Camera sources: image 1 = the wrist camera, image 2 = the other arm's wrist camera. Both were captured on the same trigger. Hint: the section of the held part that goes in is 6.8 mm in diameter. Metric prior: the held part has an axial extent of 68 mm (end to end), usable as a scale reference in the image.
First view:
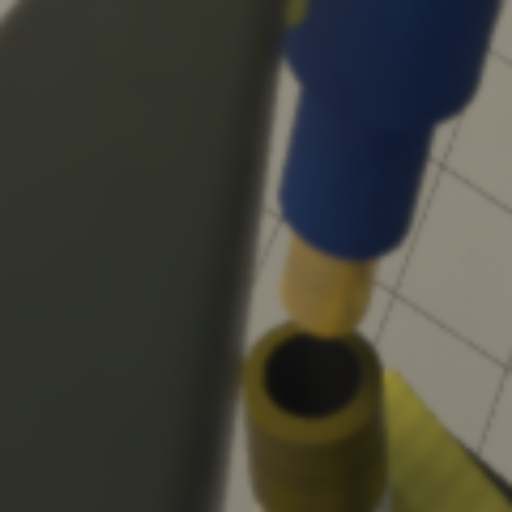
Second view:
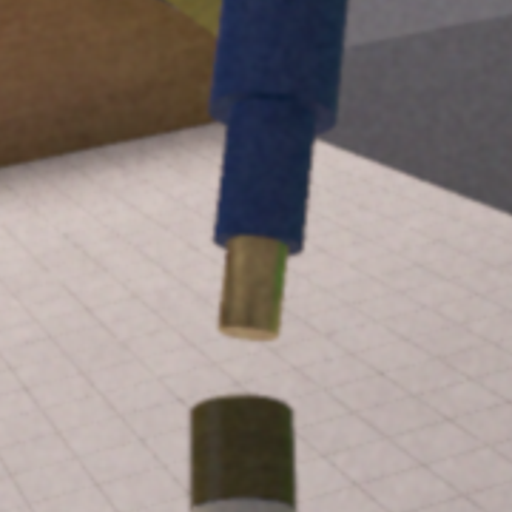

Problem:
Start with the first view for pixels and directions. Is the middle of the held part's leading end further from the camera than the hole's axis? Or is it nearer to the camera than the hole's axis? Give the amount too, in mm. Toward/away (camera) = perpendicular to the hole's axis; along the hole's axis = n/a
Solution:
0.0 mm
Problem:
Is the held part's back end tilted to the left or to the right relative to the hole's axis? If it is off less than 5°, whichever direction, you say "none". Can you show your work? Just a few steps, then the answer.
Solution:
Leading end at (323, 298)
20 mm back along its center line: (369, 101)
If it were straight, that would be at (309, 96)
The difference has a component of 59.0 px to the right
At about 14.18 px/mm, that's 59.0 / 14.18 = 4.2 mm
Its back end leans asin(4.2 / 20) = 12° that way, so its leading end points to the left
=> Right
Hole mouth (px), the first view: (311, 374)
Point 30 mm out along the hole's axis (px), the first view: (290, 75)
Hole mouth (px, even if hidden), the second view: (241, 409)
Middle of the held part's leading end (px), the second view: (247, 334)
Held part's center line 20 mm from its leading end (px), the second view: (267, 157)
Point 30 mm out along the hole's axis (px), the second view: (236, 156)
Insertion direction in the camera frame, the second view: [-0.01, 0.91, -0.41]
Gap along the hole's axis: 8.0 mm
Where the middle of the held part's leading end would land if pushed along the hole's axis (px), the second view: (249, 406)
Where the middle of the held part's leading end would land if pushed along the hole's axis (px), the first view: (328, 373)
